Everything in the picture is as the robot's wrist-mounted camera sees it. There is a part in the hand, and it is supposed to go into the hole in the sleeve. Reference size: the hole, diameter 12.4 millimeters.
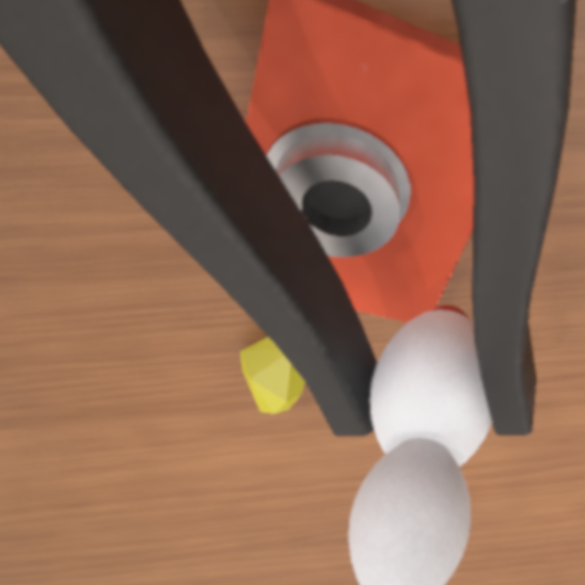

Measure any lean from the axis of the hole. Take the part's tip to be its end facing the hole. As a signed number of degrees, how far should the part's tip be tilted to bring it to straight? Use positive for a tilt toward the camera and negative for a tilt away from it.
-2°

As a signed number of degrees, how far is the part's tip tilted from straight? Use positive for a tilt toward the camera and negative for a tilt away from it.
+2°

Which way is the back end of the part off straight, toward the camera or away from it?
Away from the camera, by 2°.

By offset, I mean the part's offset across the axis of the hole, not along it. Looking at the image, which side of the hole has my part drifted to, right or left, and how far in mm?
Right, 21 mm

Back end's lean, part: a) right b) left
b

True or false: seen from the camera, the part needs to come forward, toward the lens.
True

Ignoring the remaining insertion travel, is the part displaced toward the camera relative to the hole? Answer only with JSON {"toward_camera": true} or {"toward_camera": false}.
{"toward_camera": false}
